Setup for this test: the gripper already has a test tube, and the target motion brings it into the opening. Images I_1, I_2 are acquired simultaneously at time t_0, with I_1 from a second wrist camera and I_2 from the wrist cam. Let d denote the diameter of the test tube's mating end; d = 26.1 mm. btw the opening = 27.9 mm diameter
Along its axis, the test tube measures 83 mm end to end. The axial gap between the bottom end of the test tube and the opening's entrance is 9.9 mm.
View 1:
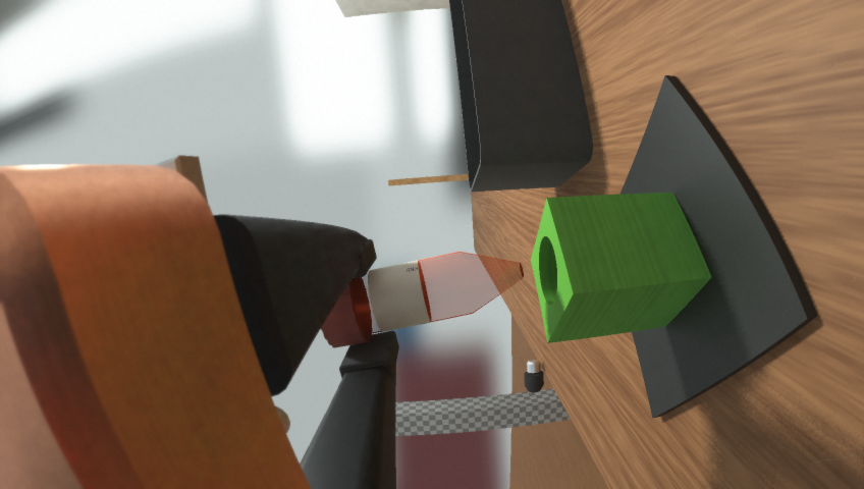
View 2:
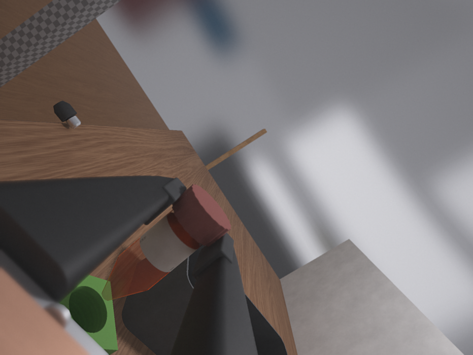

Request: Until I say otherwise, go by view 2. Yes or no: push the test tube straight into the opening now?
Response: No. Tilt the test tube's rear end 8 deg toward the bottom of the picture, pivoting on its tip. Shift the test tube 1.1 mm toward the bottom of the picture and 4.2 mm toward the viewer. Then slide it straight in.
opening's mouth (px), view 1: (547, 270)
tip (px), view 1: (521, 270)
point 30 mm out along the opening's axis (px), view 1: (474, 276)
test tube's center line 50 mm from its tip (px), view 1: (402, 295)
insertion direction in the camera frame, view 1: [1.00, -0.07, -0.01]
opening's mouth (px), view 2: (89, 308)
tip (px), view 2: (106, 295)
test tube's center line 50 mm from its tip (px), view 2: (169, 242)
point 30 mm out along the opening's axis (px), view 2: (131, 282)
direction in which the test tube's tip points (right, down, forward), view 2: [-0.76, 0.64, 0.11]
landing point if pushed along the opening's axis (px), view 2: (92, 304)
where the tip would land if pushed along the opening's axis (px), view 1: (544, 268)
